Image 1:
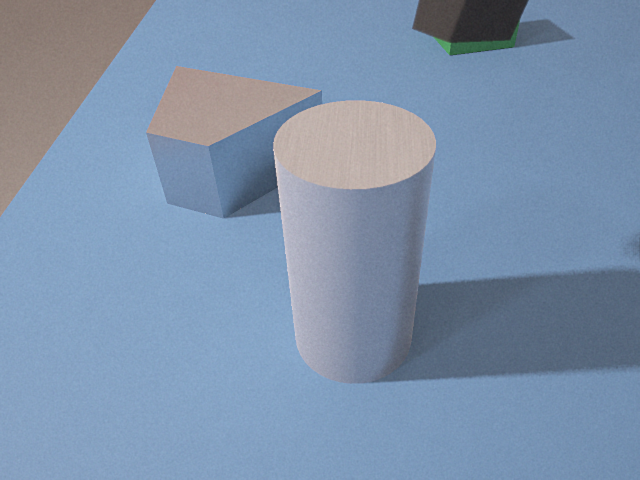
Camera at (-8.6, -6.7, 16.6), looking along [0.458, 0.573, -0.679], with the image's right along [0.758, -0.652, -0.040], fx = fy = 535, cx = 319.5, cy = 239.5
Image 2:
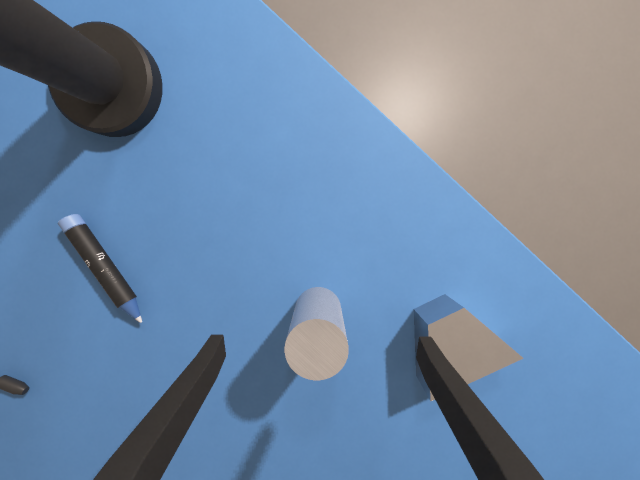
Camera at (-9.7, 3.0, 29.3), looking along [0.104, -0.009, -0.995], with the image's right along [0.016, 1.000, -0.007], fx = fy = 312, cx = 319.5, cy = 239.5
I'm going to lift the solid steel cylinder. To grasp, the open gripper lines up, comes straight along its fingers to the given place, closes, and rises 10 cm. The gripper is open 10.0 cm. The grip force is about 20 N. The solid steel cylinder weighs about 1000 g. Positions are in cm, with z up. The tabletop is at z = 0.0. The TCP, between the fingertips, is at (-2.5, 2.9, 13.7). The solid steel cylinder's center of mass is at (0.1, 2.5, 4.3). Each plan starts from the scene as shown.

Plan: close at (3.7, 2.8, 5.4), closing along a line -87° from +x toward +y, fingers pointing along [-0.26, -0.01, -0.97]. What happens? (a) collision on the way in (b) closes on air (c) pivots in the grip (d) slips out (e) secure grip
b

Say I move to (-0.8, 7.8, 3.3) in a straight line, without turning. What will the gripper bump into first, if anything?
The solid steel cylinder

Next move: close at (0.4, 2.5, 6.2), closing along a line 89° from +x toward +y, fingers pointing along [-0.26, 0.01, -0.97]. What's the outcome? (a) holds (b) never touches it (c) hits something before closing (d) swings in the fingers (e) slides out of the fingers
a
